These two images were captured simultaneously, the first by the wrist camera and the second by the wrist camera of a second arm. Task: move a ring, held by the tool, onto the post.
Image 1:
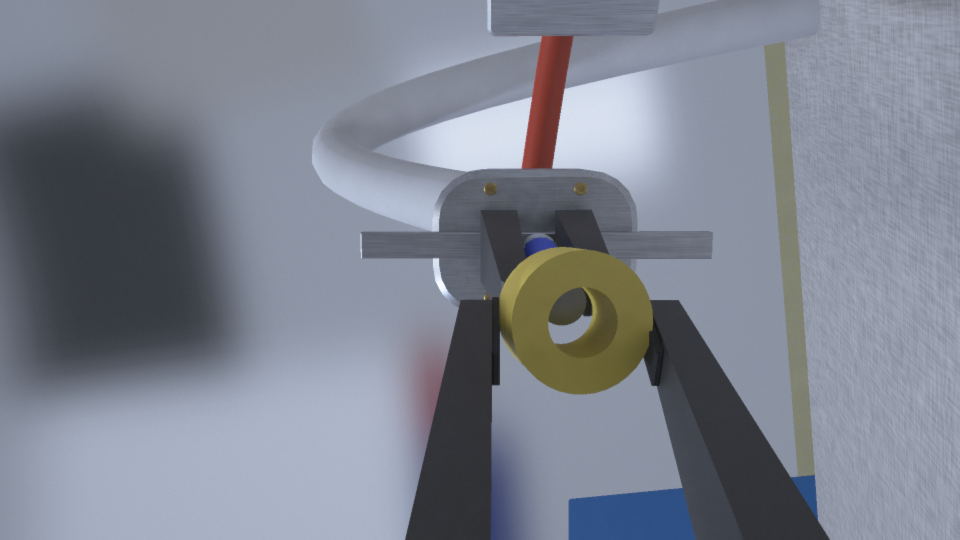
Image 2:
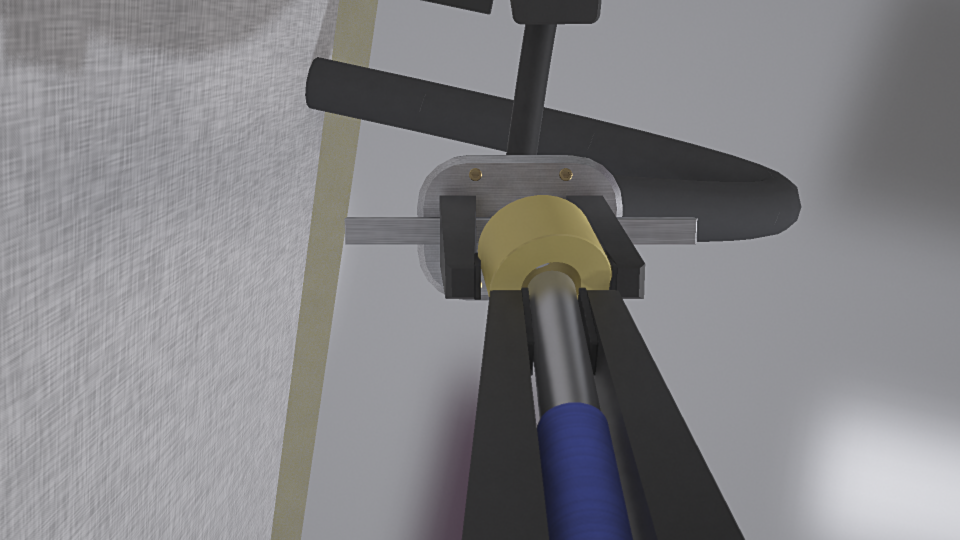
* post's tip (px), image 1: (562, 302)
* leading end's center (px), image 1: (561, 312)
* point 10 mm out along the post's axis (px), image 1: (566, 310)
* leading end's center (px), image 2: (551, 287)
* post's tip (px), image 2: (551, 291)
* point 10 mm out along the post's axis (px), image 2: (547, 269)
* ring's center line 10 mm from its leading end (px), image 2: (541, 263)
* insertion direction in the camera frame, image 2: [0.00, 0.50, -0.86]
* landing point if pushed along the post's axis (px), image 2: (552, 297)
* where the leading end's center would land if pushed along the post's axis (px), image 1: (560, 308)
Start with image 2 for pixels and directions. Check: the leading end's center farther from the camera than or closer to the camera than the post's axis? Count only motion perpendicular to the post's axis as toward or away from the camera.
farther
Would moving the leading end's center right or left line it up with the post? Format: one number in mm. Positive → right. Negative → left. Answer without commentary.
0
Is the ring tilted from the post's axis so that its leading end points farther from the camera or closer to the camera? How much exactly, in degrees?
6 degrees farther
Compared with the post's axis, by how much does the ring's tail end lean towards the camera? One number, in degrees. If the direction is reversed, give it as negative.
6
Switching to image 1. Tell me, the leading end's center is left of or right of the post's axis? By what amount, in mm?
0 mm
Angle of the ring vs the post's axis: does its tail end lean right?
yes
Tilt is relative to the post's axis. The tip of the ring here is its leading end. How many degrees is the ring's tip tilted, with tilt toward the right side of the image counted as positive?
-9°
